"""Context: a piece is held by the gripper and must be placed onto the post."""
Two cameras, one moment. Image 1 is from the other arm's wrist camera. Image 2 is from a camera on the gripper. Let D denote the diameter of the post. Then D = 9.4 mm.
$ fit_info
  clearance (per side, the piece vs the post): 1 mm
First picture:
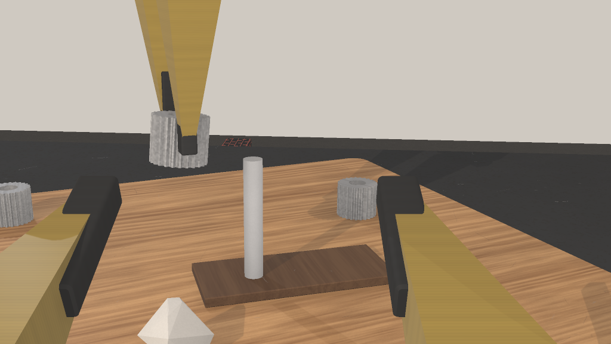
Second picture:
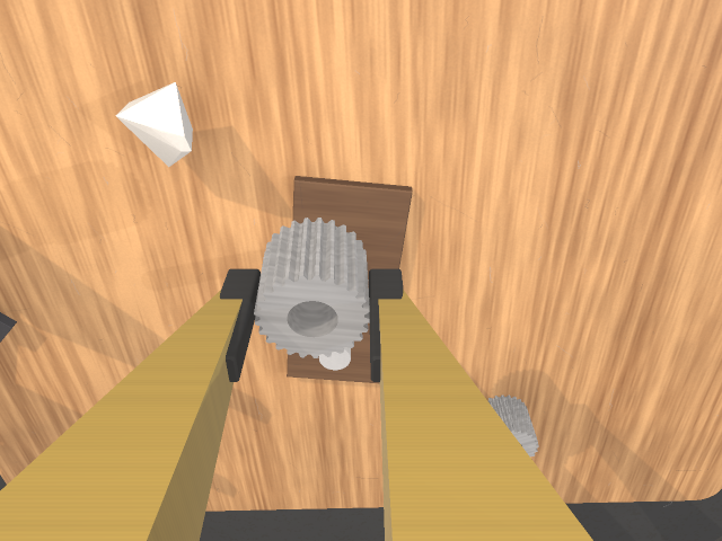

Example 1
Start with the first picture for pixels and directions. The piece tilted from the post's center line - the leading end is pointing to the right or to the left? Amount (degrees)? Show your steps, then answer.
Leading end at (178, 162)
10 mm back along its center line: (179, 140)
If it were straight, that would be at (177, 140)
The difference has a component of 1.9 px to the right
At about 2.25 px/mm, that's 1.9 / 2.25 = 0.8 mm
Its tail end leans asin(0.8 / 10) = 5° that way, so its leading end points to the left
Final answer: left, 5°
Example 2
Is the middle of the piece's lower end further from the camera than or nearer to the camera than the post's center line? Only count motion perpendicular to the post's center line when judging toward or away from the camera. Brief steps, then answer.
The first picture: leading end at (178, 162), post at (252, 158)
The second picture: leading end at (315, 259), post at (334, 358)
Let g be the gap along the axis, d the offset away from the first picture's camera, and s the offset to the right in the first picture
s ≈ -34.6 mm
In the first picture it looks -1.2 mm out along the axis: 0.97 g + 0.25 d + 0.01 s = -1.2
In the second picture it looks -6.3 mm across the axis (right is positive): 0.98 d - 0.2 s = -6.3
Solving: g = 2.6 mm, d = -13.5 mm
Final answer: nearer
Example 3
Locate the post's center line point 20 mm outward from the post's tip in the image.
(252, 118)
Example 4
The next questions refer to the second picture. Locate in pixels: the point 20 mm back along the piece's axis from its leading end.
(312, 314)
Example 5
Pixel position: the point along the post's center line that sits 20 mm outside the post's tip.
(331, 410)
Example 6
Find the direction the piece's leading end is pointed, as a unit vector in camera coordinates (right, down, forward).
[-0.03, -0.63, 0.78]
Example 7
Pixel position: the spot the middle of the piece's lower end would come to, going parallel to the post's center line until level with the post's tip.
(316, 253)
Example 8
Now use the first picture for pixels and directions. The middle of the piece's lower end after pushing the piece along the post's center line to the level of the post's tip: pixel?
(178, 168)
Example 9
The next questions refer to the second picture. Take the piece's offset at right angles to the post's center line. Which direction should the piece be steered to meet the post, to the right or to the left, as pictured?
It should be steered to the right.
